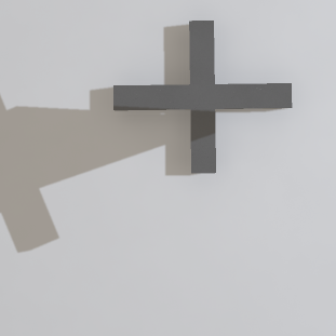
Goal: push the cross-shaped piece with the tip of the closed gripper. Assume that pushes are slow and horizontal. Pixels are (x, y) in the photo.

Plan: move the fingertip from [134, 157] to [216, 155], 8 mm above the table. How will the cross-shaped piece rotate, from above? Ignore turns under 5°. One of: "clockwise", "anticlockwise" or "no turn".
anticlockwise
